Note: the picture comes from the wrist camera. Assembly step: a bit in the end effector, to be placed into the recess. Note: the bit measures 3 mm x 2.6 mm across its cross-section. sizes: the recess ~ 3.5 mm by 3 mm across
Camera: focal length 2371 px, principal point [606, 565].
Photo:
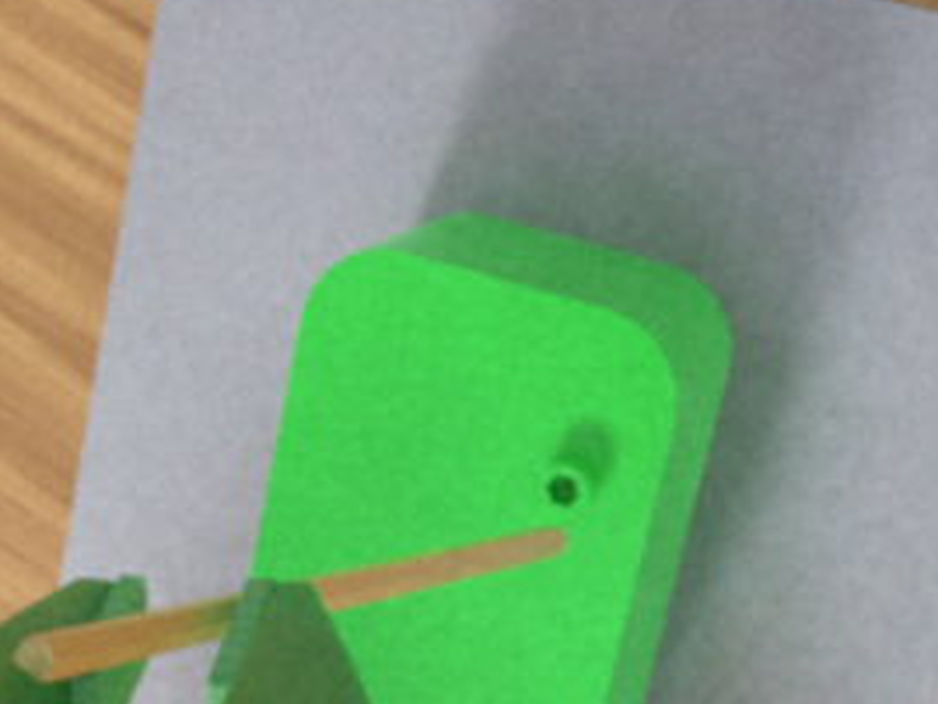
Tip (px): [554, 540]
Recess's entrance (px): [562, 490]
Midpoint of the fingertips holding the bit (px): [199, 617]
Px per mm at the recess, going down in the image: 9.9
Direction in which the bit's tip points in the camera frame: [0.36, -0.10, 0.93]
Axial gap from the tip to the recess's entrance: 12.6 mm
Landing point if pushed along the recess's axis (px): [585, 508]

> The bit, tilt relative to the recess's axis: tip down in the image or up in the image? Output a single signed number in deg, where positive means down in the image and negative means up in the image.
9

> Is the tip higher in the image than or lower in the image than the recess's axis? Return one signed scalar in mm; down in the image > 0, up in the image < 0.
1.7

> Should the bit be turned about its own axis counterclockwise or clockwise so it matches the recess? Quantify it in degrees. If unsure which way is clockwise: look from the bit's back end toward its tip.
Can't tell exactly from this view: probably between 16° clockwise and 11° counterclockwise. I'd look again from closer, or from another side.

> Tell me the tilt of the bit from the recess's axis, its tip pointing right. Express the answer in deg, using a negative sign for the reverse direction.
8

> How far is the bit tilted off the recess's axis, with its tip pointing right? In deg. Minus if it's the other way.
8
